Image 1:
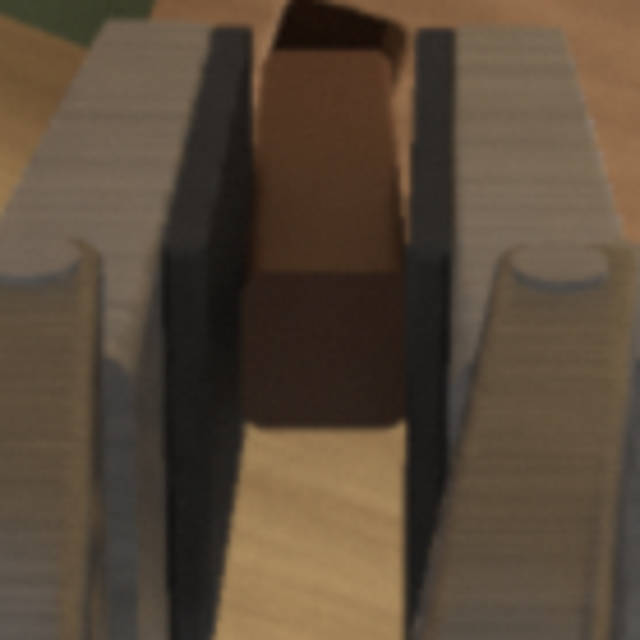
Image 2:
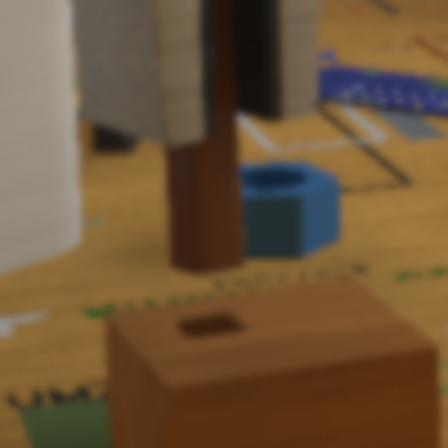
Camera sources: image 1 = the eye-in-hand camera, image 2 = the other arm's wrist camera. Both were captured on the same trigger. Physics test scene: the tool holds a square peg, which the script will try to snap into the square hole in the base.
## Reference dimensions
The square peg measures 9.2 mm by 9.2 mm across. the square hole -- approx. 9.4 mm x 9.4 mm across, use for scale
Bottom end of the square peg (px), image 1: (325, 112)
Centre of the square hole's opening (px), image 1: (330, 67)
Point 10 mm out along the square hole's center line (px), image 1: (324, 117)
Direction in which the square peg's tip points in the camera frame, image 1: [-0.07, -0.20, 0.98]
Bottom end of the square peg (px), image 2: (207, 267)
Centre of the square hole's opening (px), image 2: (209, 324)
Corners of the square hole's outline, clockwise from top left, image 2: (172, 319), (228, 311), (247, 329), (189, 338)
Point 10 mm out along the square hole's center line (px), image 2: (207, 263)
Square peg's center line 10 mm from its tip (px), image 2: (204, 204)
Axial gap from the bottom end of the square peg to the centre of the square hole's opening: 9.4 mm
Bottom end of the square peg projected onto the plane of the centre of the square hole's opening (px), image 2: (209, 324)
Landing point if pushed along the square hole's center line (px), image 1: (331, 66)
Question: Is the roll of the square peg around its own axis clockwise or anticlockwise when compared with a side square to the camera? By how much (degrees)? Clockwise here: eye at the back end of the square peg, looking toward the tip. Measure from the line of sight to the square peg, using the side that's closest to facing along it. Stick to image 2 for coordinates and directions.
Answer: Unclear from this view: probably between 3.0° anticlockwise and 39.0° anticlockwise. A closer look or another angle would help.
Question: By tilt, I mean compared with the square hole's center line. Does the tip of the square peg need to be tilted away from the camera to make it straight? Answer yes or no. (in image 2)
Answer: yes
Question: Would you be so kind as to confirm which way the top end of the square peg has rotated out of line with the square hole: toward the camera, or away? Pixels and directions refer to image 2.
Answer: Away
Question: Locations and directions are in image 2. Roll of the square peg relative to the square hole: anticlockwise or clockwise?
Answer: Anticlockwise
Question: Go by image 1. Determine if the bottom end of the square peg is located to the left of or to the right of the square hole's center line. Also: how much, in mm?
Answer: 0.0 mm
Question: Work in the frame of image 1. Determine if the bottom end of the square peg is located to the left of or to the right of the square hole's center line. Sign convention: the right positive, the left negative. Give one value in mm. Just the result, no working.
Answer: 0.0
